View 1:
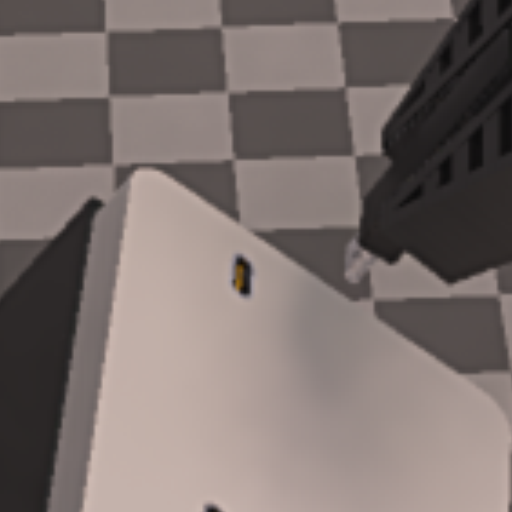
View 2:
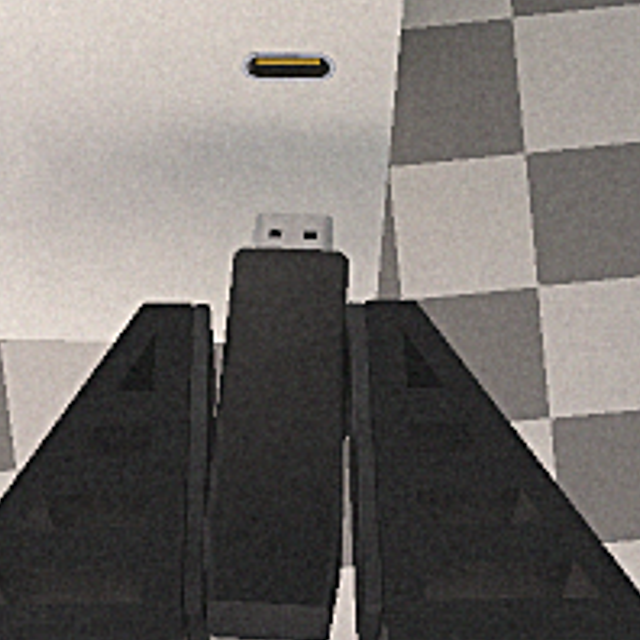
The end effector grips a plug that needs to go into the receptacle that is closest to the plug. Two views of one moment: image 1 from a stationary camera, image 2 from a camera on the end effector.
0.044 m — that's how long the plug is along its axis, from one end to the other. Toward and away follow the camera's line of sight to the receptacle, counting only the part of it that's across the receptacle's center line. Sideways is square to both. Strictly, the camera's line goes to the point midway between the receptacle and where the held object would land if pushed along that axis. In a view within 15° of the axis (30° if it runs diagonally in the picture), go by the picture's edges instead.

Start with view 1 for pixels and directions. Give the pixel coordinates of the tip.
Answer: (351, 265)
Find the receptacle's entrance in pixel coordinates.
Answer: (242, 276)
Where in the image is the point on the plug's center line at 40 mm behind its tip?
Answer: (506, 76)
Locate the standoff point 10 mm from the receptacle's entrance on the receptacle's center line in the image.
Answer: (284, 232)
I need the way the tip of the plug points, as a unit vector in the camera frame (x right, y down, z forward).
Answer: [-0.51, 0.51, 0.69]
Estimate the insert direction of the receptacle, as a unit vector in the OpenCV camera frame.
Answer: [-0.59, 0.50, 0.63]
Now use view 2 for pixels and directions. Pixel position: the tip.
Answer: (294, 219)
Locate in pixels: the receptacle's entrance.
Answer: (288, 67)
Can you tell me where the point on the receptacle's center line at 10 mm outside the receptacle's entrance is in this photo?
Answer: (287, 137)
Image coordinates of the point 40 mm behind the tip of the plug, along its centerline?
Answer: (271, 570)
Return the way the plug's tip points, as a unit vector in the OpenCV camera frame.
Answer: [0.06, -0.60, 0.80]
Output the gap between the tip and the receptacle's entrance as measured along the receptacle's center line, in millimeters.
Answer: 11.3 mm
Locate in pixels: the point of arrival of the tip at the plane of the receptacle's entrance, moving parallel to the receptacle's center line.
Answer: (295, 139)
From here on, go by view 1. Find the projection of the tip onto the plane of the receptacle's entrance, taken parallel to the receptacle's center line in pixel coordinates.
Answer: (304, 313)
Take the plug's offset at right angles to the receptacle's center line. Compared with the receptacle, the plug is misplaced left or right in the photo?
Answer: Right
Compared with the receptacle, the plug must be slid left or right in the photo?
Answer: Left
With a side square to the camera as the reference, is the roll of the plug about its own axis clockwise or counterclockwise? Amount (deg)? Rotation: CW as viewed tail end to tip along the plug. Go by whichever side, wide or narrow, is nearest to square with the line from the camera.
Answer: Can't tell exactly from this view: probably between 12.0° counterclockwise and 42.0° counterclockwise. I'd look again from closer, or from another side.
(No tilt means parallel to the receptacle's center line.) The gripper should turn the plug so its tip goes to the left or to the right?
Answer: So the tip goes to the left.
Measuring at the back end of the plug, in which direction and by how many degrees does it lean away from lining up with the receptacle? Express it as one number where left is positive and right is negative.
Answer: +4.3°
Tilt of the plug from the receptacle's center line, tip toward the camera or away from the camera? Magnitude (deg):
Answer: away, 4.3°
